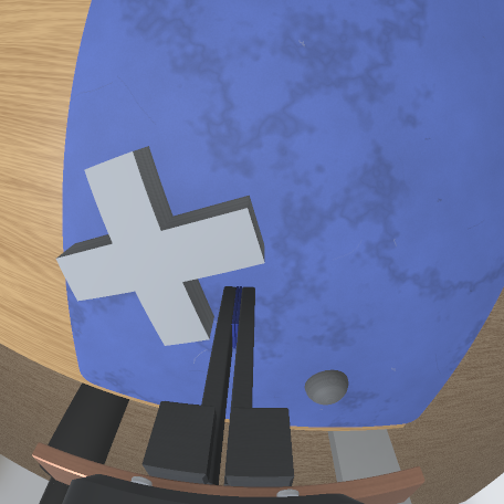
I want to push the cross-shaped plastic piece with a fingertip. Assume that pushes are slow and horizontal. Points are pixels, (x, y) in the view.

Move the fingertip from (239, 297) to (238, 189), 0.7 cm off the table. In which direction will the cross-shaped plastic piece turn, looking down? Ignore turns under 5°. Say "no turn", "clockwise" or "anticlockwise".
anticlockwise
